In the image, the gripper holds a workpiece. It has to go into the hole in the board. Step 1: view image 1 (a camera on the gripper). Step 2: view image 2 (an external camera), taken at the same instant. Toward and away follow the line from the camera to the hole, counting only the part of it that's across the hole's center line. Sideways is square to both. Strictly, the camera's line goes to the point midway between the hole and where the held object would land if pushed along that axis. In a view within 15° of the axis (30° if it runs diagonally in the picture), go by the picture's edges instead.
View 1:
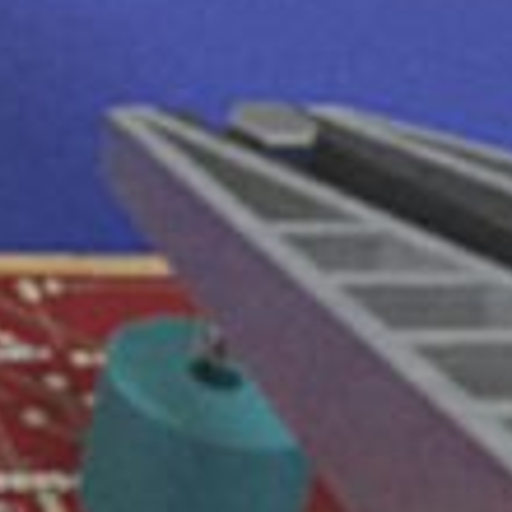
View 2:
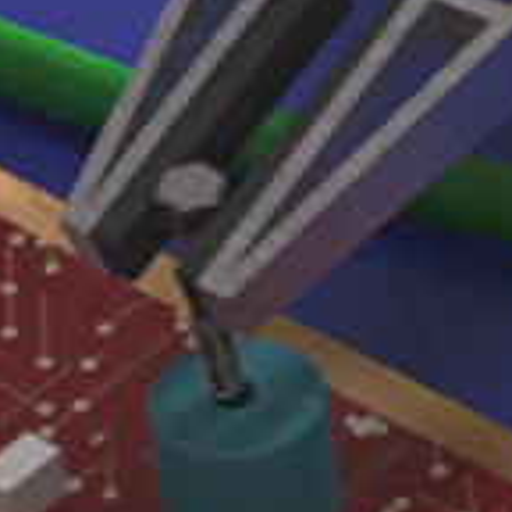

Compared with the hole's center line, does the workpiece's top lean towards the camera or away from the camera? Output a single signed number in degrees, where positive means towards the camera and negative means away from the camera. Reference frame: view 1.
-1

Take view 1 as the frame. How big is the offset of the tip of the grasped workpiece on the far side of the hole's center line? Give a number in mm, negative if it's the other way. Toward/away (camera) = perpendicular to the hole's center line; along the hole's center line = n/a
0.8

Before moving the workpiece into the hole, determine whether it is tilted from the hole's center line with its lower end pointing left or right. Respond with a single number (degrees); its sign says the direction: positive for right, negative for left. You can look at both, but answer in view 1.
0

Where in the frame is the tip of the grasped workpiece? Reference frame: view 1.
(218, 352)

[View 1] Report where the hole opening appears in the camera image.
(215, 375)

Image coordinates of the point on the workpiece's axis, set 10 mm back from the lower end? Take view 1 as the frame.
(248, 226)

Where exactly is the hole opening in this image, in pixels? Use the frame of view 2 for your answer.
(234, 393)

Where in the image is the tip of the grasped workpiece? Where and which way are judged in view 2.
(223, 384)

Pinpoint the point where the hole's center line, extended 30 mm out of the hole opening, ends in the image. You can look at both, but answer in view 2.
(185, 48)

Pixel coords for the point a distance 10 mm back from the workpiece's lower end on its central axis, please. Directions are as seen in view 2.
(205, 276)

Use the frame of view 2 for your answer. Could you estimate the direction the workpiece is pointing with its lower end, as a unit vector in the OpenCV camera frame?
[0.07, 0.64, 0.76]

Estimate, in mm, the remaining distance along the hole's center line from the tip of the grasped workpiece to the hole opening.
1.3 mm

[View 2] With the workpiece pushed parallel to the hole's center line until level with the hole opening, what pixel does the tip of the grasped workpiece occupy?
(225, 398)

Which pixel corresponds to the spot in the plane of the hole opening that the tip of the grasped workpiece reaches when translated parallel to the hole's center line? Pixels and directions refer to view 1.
(214, 368)

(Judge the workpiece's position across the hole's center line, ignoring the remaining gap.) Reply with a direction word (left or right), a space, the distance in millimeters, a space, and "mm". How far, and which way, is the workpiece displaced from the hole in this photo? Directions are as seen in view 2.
left 0.7 mm
